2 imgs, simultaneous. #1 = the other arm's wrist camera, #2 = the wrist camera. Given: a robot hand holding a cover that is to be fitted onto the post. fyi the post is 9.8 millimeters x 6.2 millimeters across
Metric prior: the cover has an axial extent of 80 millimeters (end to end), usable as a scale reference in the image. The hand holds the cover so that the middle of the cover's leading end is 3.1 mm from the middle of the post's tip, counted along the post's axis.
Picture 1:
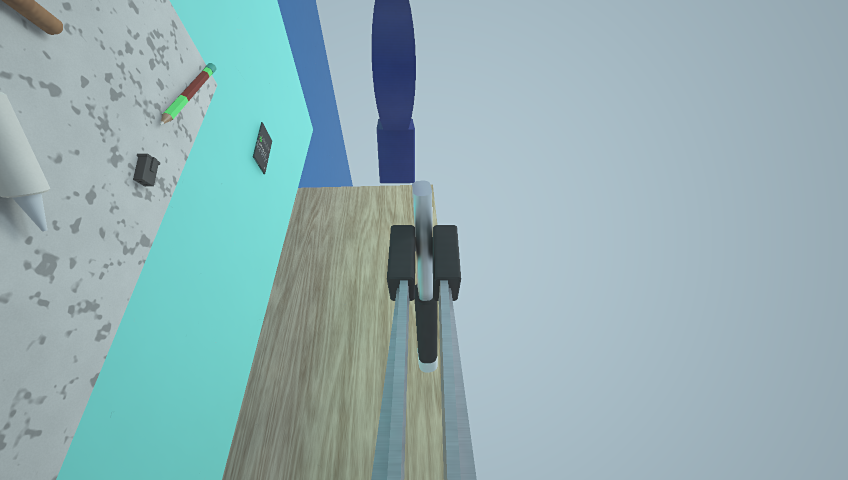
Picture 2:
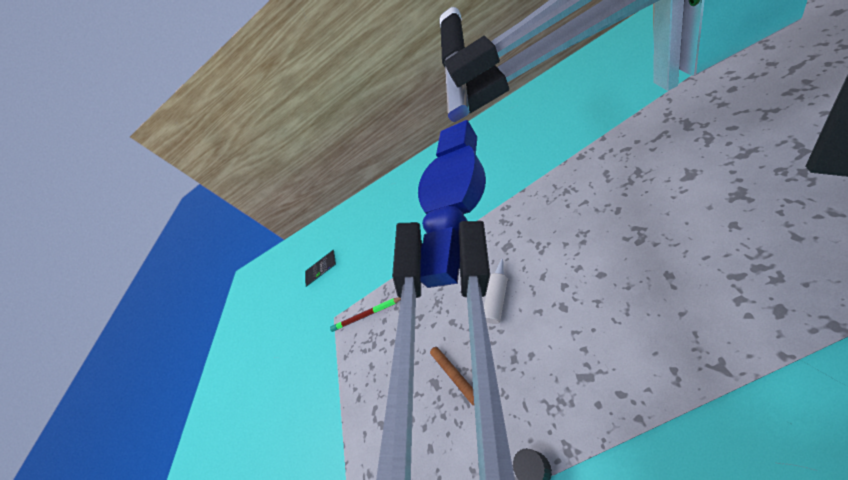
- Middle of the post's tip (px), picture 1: (421, 188)
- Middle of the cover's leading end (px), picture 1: (397, 175)
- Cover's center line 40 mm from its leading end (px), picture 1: (393, 35)
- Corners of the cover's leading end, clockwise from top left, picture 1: (381, 168), (412, 167), (415, 183), (379, 184)
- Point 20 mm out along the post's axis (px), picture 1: (419, 129)
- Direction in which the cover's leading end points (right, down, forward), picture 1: [-0.02, 0.85, 0.53]
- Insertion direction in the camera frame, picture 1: [0.03, 0.76, 0.64]
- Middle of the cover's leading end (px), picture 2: (459, 134)
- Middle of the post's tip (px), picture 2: (458, 113)
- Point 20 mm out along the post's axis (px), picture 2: (460, 140)
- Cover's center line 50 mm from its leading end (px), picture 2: (446, 214)
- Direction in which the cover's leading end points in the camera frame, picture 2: [0.16, -0.81, 0.56]
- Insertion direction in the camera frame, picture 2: [0.01, -0.80, 0.59]
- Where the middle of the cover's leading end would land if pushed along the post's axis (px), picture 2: (458, 130)
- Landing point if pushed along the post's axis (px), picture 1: (397, 183)

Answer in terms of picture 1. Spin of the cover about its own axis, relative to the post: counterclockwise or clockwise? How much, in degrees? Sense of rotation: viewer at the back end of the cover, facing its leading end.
Clockwise, 2°

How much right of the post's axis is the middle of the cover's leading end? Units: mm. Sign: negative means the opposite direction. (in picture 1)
-8.1

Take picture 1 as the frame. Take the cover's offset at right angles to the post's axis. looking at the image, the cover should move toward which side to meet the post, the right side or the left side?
the right side

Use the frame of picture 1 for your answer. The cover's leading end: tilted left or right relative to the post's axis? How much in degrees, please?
Left, 3°

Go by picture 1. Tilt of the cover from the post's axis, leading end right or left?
Left

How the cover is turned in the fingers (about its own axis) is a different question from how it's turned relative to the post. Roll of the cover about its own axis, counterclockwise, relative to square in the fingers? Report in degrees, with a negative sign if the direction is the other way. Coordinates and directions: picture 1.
30

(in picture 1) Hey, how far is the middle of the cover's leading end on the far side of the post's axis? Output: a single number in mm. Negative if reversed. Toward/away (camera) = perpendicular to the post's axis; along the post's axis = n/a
4.0

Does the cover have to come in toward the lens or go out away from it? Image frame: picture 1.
in

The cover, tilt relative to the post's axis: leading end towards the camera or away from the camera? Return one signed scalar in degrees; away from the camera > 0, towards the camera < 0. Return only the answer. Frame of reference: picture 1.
-8
